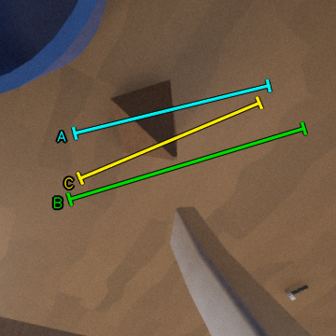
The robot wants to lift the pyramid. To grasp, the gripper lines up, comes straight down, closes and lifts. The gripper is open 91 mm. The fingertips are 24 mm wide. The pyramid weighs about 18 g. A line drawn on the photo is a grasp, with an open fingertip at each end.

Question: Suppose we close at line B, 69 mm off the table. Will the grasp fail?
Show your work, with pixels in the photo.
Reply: Open fingertips: (69, 199) and (303, 128)
Way in: clear.
Between the pads: nothing. They close 4 mm short of it.
Answer: Yes
